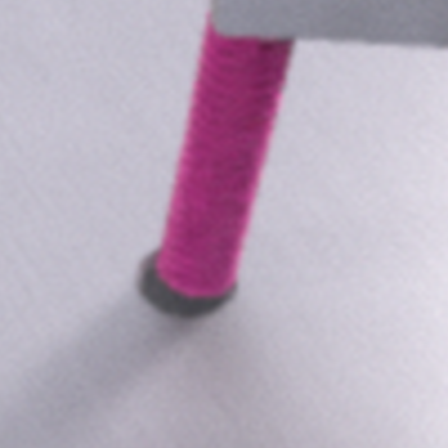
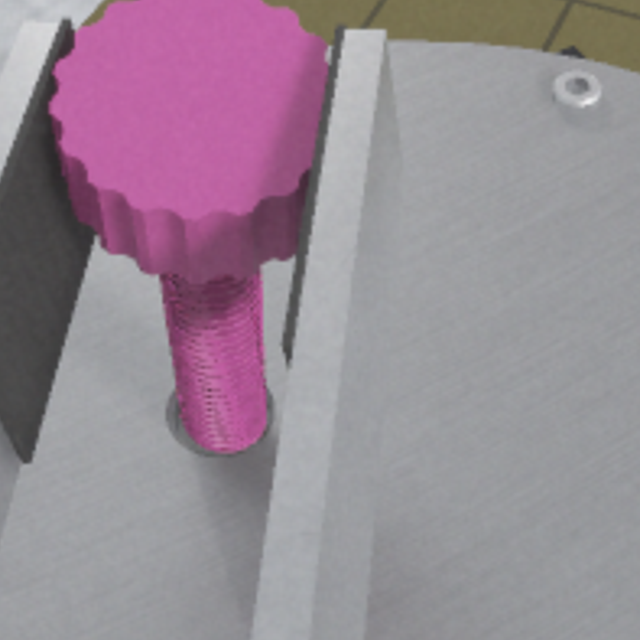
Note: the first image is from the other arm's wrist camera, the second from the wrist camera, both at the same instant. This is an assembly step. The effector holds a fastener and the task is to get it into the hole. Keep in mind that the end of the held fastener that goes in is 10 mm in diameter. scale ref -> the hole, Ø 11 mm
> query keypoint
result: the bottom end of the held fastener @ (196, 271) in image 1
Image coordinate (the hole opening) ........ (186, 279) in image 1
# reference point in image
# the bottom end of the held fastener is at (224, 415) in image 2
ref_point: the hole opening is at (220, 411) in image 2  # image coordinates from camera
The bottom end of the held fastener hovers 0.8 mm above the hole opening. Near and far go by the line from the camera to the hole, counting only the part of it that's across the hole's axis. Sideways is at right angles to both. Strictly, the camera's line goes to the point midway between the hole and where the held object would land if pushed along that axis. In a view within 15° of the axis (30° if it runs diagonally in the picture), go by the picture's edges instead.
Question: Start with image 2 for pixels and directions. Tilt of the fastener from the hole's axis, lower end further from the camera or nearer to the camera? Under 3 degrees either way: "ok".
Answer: further

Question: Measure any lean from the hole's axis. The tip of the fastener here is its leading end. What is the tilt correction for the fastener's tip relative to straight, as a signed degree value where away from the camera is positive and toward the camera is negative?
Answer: -8°

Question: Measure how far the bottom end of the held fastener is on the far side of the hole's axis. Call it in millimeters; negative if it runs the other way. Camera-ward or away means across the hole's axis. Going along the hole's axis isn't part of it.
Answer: -1

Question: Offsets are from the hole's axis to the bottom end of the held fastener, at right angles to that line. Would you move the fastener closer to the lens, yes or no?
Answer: No

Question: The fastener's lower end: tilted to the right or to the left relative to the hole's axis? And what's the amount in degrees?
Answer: 4 degrees left
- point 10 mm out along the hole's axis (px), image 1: (191, 221)
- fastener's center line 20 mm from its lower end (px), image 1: (226, 137)
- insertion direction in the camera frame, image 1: [-0.03, 0.64, 0.77]
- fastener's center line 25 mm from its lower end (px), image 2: (213, 311)
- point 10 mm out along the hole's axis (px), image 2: (206, 364)
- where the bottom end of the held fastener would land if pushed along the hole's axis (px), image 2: (225, 419)
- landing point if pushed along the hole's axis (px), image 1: (195, 276)

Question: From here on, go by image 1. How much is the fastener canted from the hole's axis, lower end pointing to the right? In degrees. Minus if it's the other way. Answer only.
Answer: -6
